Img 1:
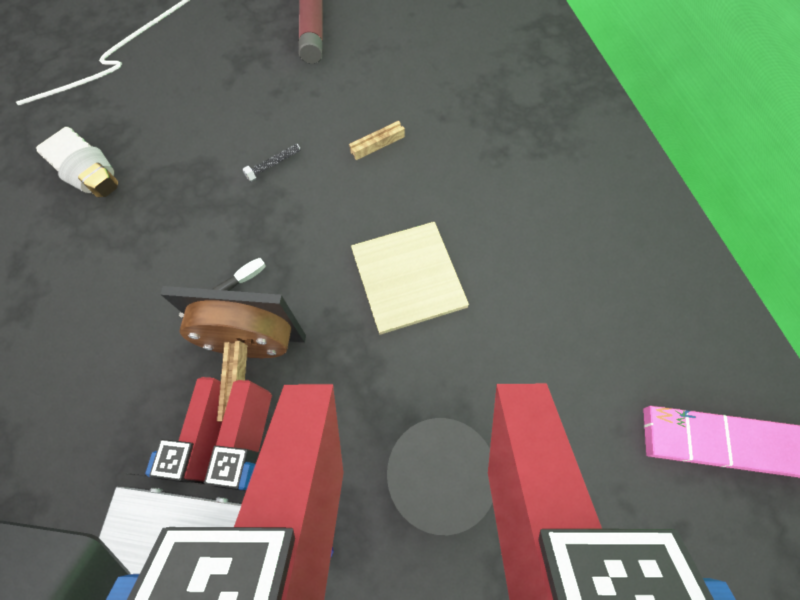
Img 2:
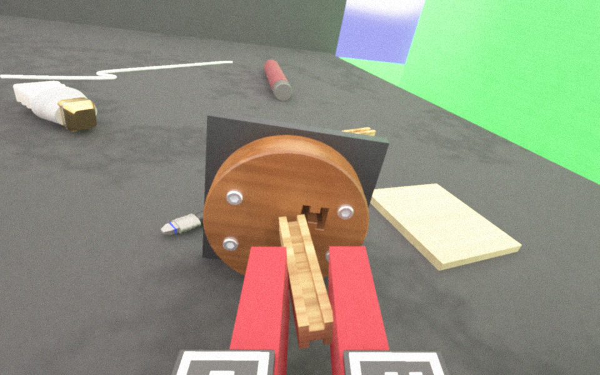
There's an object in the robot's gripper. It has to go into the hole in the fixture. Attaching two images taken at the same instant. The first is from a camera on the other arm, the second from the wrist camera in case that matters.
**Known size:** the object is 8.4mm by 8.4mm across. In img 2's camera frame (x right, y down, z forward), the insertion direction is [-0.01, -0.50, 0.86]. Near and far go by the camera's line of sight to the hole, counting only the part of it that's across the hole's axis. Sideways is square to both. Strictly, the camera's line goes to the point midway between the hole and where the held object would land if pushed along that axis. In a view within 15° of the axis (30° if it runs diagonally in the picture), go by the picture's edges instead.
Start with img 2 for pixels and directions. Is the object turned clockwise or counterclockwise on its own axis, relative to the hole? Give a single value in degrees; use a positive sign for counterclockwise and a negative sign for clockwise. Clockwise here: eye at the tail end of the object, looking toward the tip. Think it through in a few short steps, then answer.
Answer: Across its tip, its midline runs from [279, 227] to [304, 224]
Matched to the hole, that would run from [279, 225] to [304, 226]
So it's rolled about 11° counterclockwise
=> 11
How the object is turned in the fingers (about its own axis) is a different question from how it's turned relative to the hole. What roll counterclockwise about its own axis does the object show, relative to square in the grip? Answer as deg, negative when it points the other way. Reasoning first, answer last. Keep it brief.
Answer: Across its tip, its midline runs from [279, 227] to [304, 224]
Square in the fingers, that would run from [279, 227] to [304, 224]
So it's rolled about 0°
=> 0
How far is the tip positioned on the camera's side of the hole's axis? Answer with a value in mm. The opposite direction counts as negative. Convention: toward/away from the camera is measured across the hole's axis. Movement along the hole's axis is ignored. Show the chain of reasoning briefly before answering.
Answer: Img 2: tip at [291, 225], hole at [313, 218]
Img 1: tip at [236, 344], hole at [246, 341]
Let g be the gap along the axis, d the offset away from img 2's camera, and s the offset to the right in img 2
s ≈ -7.3 mm
In img 2 it looks 2.0 mm out along the axis: 0.58 g + 0.81 d + 0.04 s = 2.0
In img 1 it looks 2.4 mm out along the axis: 0.96 g + 0.23 d - 0.15 s = 2.4
Solving: g = 0.8 mm, d = 2.2 mm
=> -2.2
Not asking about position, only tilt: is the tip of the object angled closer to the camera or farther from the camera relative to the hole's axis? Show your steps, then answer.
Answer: Tip at [291, 225]
30 mm back along its center line: [308, 298]
If it were straight, that would be at [291, 297]
The difference has a component of 3.1 px farther from the camera
At about 2.72 px/mm, that's 3.1 / 2.72 = 1.1 mm
Its tail end leans asin(1.1 / 30) = 2° that way, so its tip points closer to the camera
=> Closer
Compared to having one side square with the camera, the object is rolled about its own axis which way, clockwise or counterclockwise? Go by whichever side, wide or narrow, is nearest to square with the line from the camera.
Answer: Clockwise
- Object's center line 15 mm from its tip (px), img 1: [233, 371]
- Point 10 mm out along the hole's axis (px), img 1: [242, 359]
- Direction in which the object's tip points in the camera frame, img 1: [-0.06, -0.92, 0.39]
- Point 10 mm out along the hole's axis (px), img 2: [315, 237]
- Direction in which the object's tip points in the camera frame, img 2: [-0.16, -0.53, 0.84]
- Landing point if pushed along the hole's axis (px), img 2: [291, 224]
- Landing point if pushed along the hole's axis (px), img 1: [236, 342]
